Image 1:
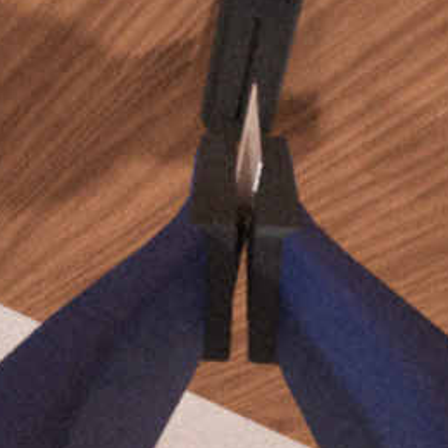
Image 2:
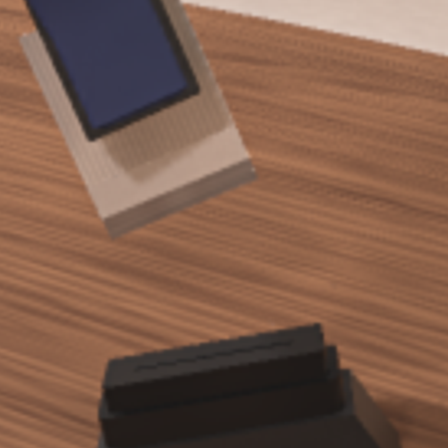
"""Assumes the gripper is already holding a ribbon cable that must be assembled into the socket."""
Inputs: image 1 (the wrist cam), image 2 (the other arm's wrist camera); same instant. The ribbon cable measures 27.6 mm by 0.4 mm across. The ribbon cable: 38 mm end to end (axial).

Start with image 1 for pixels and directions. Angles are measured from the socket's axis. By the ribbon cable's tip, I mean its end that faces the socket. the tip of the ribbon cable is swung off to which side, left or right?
left
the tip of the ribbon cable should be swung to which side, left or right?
right
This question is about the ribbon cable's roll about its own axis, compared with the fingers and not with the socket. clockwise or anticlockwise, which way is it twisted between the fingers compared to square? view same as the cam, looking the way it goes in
clockwise
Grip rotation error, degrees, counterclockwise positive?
-8°
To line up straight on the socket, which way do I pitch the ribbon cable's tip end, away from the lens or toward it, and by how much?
Toward the lens, 12°
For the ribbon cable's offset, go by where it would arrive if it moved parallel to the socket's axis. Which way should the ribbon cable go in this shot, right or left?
It should go left.
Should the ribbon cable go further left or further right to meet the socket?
left
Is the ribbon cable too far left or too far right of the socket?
right
